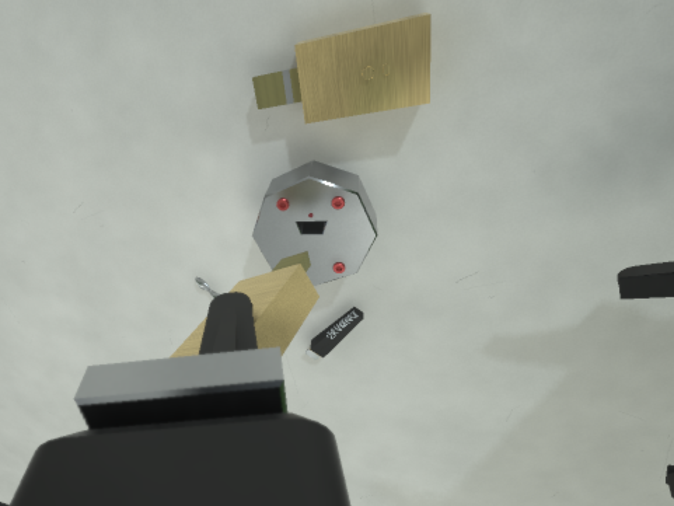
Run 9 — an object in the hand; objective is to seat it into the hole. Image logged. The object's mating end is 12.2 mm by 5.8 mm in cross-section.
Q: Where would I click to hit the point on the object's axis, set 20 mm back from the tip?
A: (274, 291)
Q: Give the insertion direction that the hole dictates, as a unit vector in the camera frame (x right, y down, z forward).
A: [0.25, -0.53, 0.81]
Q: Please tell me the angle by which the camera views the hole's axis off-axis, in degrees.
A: 28
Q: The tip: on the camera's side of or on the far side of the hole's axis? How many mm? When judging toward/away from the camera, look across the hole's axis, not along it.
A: 0.4 mm to the camera's side
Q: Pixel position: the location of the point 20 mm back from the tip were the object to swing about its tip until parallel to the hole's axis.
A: (291, 292)
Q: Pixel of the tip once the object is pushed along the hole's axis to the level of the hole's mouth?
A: (306, 226)
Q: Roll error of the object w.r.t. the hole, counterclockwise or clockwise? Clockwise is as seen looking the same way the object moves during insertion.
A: counterclockwise
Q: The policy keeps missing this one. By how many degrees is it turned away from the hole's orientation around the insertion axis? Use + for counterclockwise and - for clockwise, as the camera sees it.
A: 27°
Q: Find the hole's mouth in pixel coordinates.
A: (311, 228)
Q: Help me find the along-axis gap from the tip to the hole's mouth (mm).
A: 27.6
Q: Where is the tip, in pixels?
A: (298, 260)
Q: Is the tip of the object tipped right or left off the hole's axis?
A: right
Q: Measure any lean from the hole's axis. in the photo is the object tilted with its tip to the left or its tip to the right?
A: right
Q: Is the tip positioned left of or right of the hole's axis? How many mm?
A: 2.3 mm left
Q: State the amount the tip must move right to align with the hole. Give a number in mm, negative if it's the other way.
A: 2.3
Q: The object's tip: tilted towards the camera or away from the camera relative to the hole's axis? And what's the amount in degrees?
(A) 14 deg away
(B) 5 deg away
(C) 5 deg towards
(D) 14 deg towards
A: C
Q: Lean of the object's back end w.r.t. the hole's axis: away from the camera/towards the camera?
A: away
